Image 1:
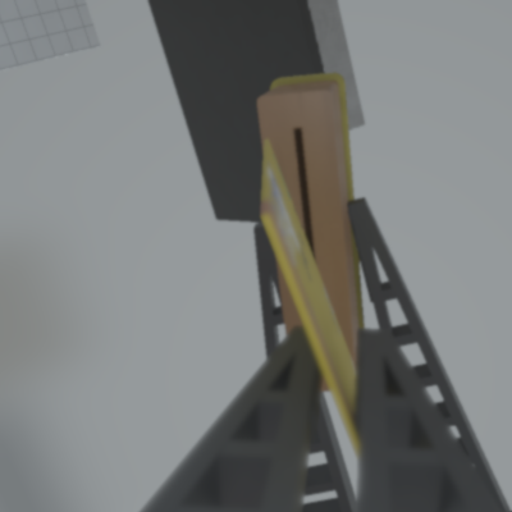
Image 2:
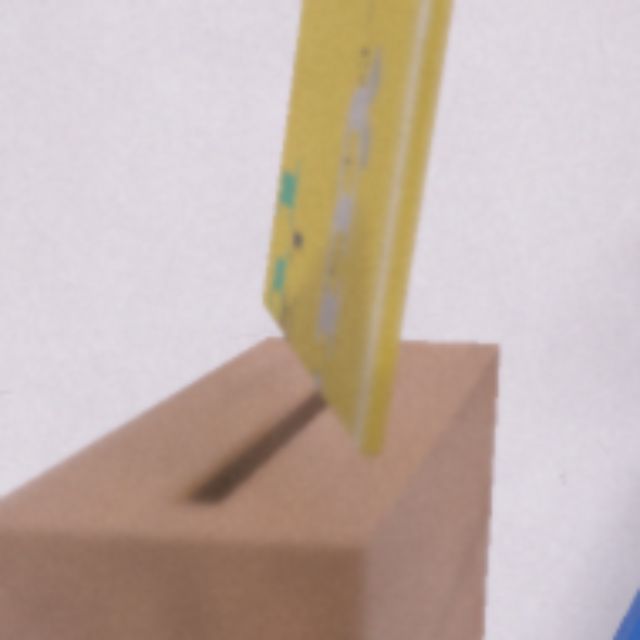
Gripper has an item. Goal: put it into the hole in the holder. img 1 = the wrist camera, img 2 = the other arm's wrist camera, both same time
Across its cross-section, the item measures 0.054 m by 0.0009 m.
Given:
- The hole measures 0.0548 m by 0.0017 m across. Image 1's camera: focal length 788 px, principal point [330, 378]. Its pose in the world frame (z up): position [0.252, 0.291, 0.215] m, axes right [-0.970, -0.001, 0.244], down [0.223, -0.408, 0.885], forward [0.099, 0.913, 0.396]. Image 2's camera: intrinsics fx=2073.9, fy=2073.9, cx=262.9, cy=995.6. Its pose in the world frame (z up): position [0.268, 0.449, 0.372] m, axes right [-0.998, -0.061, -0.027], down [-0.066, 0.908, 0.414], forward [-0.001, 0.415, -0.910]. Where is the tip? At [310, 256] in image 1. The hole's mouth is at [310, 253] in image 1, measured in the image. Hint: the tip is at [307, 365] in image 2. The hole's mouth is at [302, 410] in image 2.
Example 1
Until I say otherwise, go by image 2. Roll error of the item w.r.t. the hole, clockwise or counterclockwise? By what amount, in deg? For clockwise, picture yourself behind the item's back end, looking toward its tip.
counterclockwise, 15°
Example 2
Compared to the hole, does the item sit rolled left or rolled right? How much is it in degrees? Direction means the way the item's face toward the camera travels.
right, 15°
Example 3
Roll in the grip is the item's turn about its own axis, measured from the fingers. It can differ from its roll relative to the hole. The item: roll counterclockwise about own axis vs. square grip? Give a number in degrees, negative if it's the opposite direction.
+22
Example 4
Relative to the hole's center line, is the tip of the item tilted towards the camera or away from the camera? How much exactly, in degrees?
0°
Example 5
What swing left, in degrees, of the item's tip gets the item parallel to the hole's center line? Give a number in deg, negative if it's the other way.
-7
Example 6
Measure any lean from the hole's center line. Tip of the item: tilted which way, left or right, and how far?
7° to the left
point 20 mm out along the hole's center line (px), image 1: [303, 279]
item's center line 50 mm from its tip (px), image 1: [326, 327]
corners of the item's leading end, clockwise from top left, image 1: [266, 146], [270, 144], [350, 355], [347, 357]
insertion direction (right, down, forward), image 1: [0.05, -0.41, 0.91]
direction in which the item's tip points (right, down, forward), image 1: [-0.07, -0.38, 0.92]
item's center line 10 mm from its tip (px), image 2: [337, 160]
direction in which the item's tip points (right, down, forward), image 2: [-0.14, 0.91, 0.40]
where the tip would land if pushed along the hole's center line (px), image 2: [306, 410]
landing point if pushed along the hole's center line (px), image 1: [311, 254]
